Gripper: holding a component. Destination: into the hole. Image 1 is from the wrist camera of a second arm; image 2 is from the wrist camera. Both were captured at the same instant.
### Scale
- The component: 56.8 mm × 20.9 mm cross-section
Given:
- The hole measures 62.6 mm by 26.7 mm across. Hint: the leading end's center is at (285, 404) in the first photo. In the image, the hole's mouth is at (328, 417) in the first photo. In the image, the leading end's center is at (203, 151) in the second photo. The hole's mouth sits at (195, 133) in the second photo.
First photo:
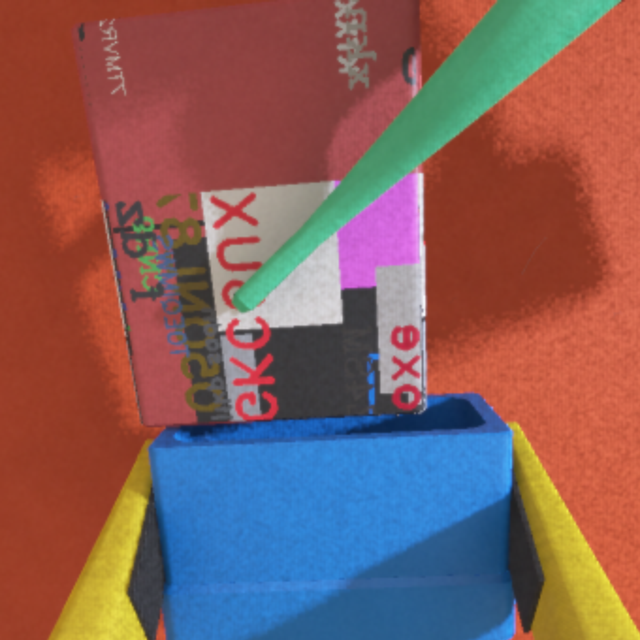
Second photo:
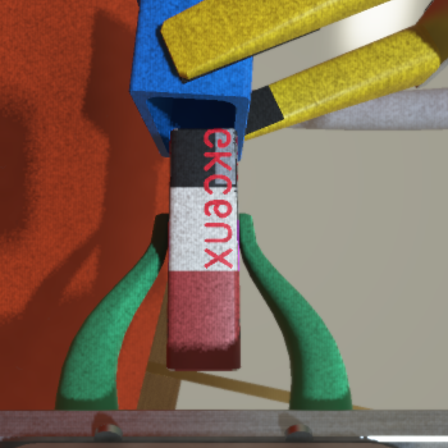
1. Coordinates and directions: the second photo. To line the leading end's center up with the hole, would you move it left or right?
Left

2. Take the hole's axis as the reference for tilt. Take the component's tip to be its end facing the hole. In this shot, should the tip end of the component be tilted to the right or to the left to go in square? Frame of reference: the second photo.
It should be tilted to the right.

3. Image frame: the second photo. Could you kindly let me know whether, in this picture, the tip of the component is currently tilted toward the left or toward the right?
The tip is tilted toward the left.

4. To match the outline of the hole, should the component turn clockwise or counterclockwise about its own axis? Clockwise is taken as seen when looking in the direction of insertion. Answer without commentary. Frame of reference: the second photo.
Counterclockwise

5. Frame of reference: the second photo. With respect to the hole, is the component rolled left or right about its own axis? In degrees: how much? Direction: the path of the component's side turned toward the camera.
2° right

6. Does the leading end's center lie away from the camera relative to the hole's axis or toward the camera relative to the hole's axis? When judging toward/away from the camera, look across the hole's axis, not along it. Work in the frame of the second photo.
Away

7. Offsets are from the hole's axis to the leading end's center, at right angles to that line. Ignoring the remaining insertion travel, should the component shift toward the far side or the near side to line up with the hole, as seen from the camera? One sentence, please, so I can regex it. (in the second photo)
It should shift toward the near side.

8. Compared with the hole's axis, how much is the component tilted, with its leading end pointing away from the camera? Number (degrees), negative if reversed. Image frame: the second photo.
-1

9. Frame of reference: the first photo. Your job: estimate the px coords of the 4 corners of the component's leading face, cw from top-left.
(167, 397), (416, 384), (423, 413), (142, 427)

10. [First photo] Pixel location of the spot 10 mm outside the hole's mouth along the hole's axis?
(325, 371)

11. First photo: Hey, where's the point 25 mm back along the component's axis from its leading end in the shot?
(273, 283)

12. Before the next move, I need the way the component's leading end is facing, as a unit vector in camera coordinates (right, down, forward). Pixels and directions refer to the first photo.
[0.08, 0.93, 0.37]

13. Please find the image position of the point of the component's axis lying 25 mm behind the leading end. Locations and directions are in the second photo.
(203, 219)

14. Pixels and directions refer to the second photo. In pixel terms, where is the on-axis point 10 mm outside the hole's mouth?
(193, 161)

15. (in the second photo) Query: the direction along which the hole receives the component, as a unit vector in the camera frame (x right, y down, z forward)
[0.08, -0.97, 0.21]

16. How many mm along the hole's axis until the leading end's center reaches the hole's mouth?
4 mm

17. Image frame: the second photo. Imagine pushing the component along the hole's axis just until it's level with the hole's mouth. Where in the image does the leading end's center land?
(204, 141)

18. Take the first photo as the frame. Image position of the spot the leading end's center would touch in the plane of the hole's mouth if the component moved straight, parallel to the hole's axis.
(286, 423)

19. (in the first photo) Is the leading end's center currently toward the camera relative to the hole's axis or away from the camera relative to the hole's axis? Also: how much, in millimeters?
2 mm toward

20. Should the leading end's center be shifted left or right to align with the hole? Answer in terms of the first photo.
Right

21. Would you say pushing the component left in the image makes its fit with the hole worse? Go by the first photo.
Yes
